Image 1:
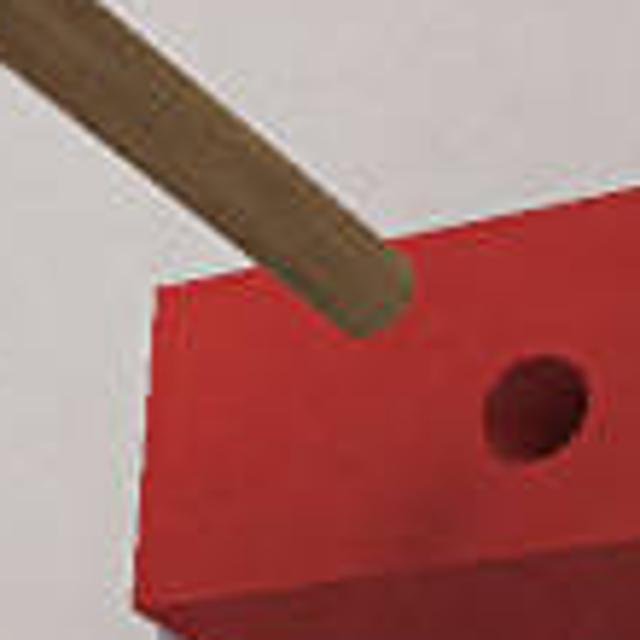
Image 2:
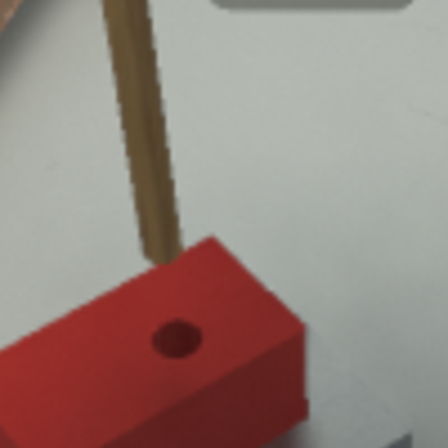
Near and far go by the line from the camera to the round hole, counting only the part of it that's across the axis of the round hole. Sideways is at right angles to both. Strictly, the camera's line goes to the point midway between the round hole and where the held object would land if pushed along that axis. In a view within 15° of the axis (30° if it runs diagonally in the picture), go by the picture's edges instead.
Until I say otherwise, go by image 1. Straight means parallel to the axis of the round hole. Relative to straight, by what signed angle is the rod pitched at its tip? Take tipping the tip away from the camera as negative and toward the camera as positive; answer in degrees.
+2°

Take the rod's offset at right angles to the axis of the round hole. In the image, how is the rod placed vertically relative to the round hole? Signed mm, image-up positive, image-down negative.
-0.6 mm
